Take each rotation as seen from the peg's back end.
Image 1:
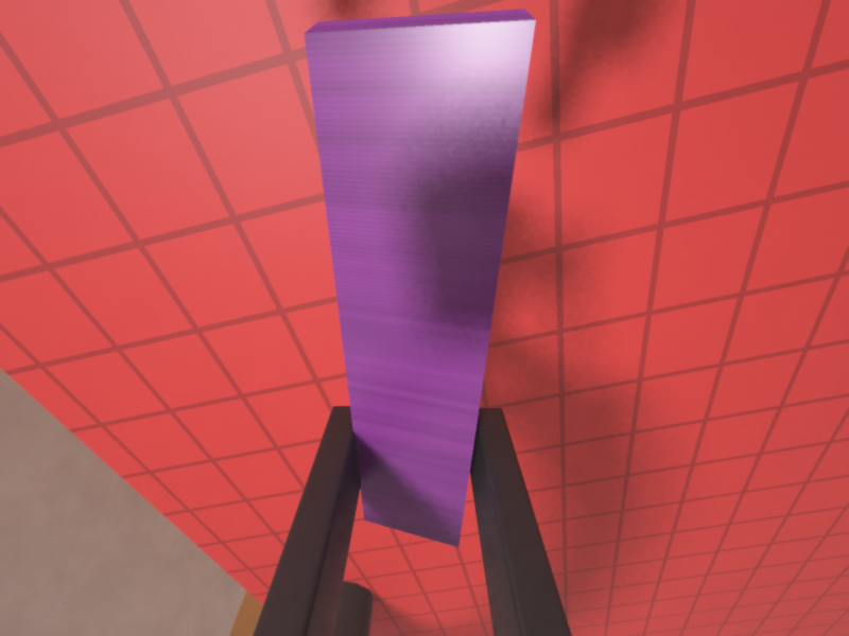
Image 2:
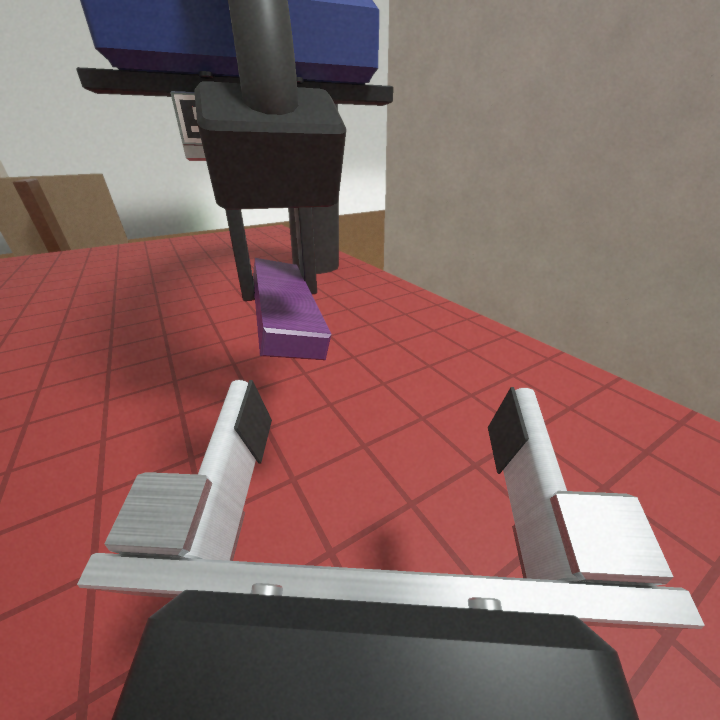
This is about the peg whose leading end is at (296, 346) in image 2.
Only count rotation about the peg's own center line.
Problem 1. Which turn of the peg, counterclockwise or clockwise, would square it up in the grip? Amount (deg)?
14 degrees clockwise

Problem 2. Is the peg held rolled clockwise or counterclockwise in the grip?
counterclockwise
